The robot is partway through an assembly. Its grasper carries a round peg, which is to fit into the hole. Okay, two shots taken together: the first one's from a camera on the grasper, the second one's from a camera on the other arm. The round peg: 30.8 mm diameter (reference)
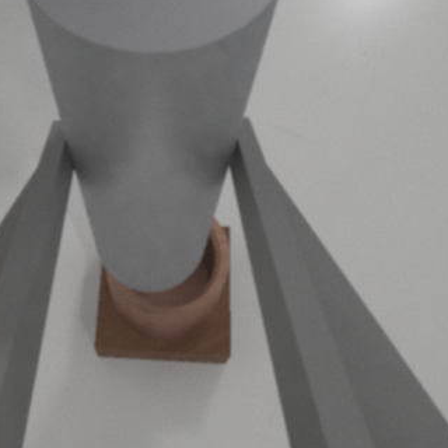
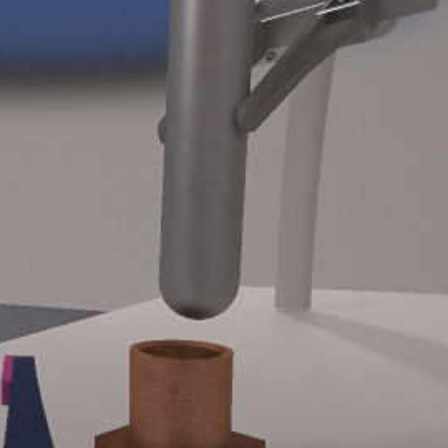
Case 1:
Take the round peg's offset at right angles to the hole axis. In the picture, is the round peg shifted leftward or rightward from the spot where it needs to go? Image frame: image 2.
It's shifted rightward.
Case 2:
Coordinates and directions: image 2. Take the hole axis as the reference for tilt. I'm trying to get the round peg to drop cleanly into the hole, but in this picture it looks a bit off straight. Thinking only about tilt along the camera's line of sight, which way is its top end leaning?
Away from the camera
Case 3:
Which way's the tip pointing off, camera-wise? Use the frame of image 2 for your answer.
Toward the camera.
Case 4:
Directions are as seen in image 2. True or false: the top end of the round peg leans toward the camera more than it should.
False
